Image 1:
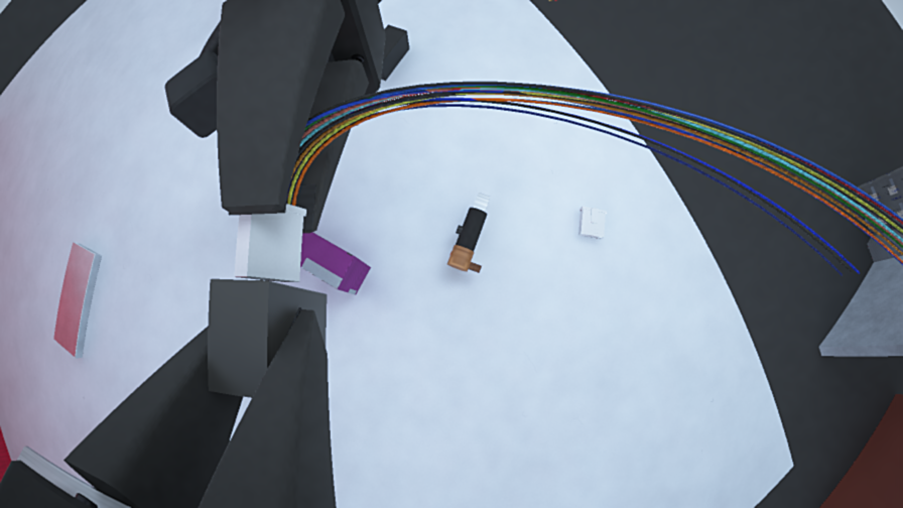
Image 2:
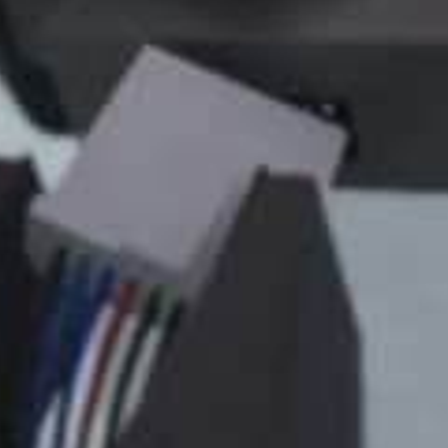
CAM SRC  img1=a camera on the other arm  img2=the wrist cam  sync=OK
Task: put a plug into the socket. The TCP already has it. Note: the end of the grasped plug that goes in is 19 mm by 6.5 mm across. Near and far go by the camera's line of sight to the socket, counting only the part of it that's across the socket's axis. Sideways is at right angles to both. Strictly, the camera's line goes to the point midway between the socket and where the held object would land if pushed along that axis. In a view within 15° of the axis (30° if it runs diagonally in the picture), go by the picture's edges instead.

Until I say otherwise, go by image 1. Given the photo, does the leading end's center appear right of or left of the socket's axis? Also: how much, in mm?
Left, 3 mm
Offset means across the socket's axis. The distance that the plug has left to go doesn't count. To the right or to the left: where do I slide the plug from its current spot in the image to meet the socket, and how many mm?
To the right, 3 mm
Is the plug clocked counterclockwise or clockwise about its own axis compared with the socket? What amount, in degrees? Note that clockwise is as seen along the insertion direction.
Clockwise, 26°
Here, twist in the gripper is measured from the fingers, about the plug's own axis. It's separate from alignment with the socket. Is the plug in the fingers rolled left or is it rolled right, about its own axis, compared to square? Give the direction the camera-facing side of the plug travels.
Left
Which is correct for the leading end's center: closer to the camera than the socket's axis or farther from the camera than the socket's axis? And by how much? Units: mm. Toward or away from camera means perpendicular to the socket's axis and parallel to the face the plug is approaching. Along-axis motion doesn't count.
Farther, 2 mm
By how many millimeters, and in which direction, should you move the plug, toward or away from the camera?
2 mm toward the camera
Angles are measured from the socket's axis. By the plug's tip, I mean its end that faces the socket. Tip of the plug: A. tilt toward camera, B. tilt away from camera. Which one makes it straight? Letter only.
A
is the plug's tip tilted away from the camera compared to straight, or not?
yes
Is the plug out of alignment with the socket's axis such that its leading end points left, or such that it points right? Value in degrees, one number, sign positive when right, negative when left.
1
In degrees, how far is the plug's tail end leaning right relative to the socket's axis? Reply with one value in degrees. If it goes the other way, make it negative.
-1
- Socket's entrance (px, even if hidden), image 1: (276, 287)
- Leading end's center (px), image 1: (267, 280)
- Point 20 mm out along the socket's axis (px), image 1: (282, 217)
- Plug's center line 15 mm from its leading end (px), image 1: (271, 227)
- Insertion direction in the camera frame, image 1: [0.00, 0.98, -0.18]
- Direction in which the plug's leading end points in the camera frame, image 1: [0.00, 0.99, -0.15]
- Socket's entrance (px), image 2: (252, 126)
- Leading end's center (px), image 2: (240, 111)
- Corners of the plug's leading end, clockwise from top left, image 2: (148, 42), (348, 129), (332, 178), (137, 94)
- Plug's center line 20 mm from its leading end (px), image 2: (153, 275)
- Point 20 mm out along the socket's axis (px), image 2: (177, 286)
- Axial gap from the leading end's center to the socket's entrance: 2 mm
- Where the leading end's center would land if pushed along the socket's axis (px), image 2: (247, 98)
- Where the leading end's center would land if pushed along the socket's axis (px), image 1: (267, 286)
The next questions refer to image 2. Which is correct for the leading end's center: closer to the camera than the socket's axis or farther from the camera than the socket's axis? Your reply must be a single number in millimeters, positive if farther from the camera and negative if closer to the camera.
-3
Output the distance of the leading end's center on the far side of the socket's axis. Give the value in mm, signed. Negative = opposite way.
-3
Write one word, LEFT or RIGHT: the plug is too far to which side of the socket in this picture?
LEFT
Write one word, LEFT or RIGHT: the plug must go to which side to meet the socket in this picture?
RIGHT
